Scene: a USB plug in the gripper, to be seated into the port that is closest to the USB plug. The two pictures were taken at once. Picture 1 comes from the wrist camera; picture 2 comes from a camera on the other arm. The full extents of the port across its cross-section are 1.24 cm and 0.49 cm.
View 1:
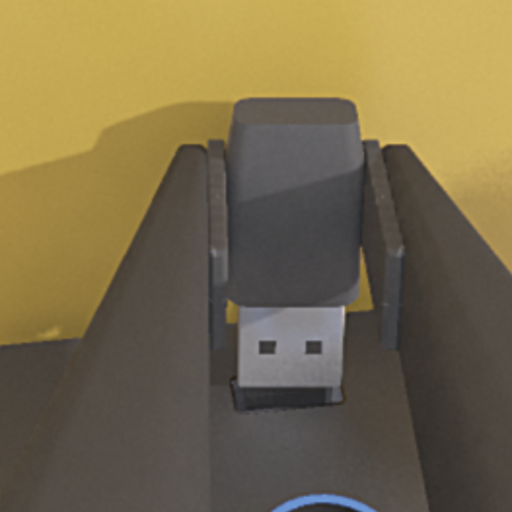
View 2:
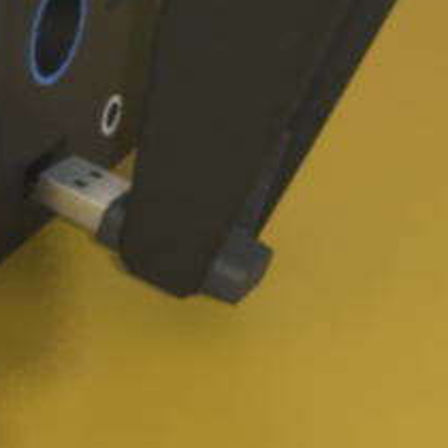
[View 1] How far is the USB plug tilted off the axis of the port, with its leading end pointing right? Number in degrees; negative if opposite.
1

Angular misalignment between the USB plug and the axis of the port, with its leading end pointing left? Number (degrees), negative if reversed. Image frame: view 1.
-1

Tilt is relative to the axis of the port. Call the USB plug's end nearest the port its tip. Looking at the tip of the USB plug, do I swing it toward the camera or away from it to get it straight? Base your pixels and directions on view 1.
Away

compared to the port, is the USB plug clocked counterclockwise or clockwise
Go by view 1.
clockwise

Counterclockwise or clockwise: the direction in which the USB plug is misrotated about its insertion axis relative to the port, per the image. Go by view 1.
clockwise
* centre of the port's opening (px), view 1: [287, 390]
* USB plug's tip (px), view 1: [288, 374]
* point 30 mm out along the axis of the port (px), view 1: [298, 193]
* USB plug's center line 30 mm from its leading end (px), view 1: [294, 152]
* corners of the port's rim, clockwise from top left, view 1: [232, 379], [334, 369], [343, 401], [238, 412]
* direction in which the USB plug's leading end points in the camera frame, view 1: [0.00, 0.93, 0.36]
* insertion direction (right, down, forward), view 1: [-0.01, 0.87, 0.50]
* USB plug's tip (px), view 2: [52, 176]
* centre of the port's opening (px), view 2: [45, 167]
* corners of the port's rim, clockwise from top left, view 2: [27, 168], [65, 138], [62, 166], [24, 196]
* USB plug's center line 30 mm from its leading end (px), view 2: [224, 262]
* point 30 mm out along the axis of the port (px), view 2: [224, 225]
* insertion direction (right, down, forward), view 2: [-0.88, -0.32, 0.36]
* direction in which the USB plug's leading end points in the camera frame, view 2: [-0.85, -0.45, 0.28]
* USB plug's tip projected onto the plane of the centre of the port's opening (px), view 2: [44, 173]
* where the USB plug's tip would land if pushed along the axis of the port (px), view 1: [287, 383]
